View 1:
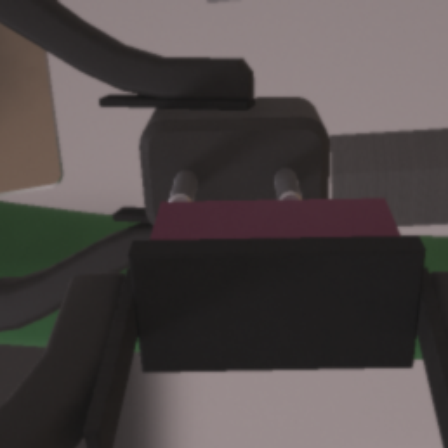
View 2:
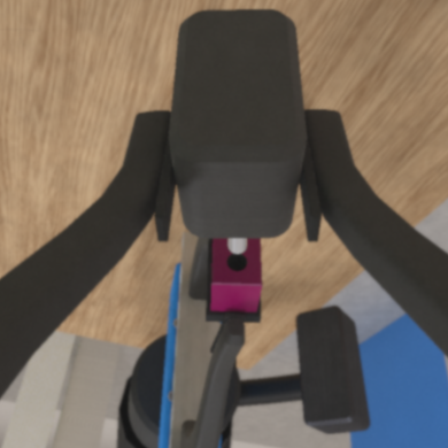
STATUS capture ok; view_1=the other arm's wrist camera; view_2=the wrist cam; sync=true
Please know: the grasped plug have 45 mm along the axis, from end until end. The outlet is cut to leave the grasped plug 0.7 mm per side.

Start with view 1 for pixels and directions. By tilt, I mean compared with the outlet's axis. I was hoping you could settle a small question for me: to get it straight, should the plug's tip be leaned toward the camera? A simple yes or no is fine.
No

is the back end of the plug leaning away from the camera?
yes

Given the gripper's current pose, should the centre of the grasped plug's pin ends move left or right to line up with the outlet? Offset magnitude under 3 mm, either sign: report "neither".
Right

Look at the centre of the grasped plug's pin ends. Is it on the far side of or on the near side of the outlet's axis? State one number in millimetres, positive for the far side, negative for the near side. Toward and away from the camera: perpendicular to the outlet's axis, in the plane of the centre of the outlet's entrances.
1.2

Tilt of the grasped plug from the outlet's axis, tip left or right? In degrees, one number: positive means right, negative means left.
1
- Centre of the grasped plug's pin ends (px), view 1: [235, 205]
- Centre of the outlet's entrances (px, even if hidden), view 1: [273, 242]
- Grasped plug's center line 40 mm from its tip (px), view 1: [236, 154]
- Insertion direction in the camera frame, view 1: [0.02, 0.56, -0.83]
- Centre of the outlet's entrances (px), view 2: [237, 231]
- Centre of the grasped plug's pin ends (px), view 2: [237, 211]
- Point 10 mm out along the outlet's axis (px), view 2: [239, 212]
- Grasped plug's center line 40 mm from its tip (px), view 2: [237, 93]
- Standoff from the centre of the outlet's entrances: 19.8 mm
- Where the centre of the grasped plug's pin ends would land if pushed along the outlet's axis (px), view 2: [233, 250]
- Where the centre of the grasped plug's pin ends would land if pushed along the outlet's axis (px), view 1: [233, 249]

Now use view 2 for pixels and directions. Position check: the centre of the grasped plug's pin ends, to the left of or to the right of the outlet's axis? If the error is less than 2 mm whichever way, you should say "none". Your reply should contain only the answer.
none
